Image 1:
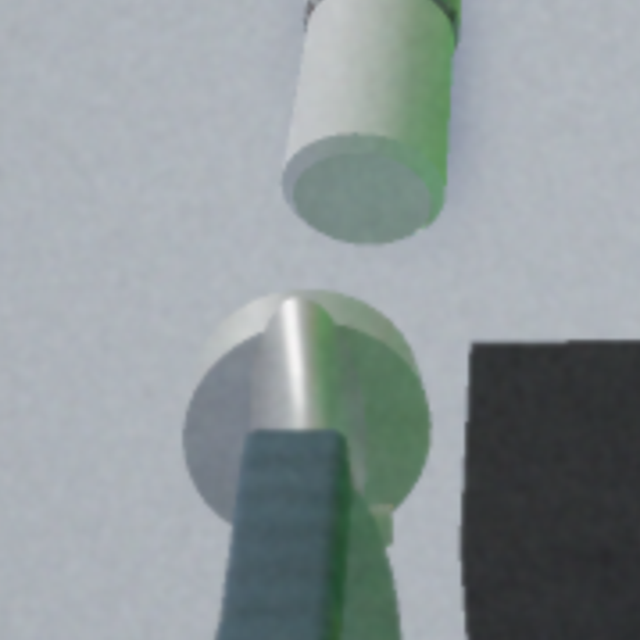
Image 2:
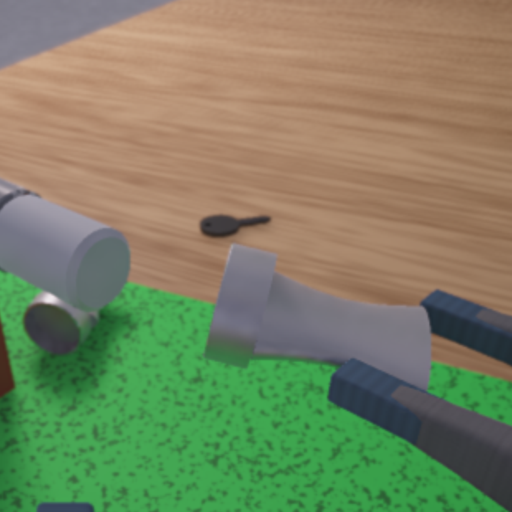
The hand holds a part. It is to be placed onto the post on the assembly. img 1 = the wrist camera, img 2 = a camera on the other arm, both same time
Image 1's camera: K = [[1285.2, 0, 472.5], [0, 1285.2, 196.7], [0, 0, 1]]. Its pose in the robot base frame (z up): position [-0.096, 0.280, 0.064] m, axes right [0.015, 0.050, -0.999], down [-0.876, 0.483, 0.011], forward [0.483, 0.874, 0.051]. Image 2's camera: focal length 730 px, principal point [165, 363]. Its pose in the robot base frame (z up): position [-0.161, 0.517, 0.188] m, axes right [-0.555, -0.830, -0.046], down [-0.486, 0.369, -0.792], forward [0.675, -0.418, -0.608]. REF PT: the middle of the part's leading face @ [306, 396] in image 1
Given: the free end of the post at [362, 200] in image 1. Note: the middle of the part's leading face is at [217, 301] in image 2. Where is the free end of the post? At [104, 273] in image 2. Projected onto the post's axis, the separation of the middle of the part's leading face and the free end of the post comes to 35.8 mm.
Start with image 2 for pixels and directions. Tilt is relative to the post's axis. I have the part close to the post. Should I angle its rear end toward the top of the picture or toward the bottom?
Bottom
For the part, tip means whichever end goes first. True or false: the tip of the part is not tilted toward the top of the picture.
True
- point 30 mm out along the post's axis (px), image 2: [188, 312]
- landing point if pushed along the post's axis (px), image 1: [334, 180]
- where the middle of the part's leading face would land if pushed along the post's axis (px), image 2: [114, 255]
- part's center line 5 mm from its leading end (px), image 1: [307, 414]
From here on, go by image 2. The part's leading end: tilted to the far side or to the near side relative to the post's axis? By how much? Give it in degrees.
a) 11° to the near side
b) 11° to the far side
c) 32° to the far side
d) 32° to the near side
d
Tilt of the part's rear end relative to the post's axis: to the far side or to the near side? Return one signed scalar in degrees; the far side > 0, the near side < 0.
32
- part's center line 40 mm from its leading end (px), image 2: [381, 342]
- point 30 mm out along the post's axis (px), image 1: [343, 376]
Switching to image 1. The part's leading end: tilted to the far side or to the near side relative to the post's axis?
far side
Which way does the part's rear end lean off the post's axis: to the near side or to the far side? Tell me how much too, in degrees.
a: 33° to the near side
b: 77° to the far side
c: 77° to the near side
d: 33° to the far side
a
